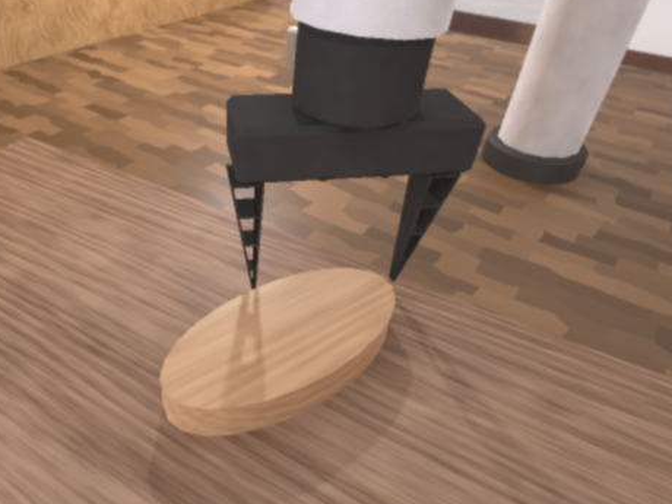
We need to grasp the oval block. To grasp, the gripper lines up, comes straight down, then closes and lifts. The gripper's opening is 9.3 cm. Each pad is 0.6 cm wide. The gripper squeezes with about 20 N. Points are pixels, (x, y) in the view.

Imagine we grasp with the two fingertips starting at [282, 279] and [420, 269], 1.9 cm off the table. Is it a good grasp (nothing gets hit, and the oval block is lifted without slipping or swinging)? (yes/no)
no
